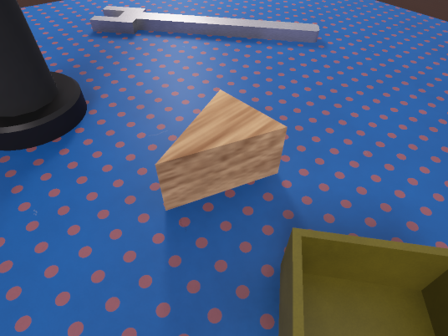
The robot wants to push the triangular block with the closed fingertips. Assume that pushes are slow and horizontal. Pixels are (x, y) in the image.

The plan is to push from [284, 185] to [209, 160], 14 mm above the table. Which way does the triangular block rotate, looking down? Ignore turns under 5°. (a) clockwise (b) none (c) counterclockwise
a
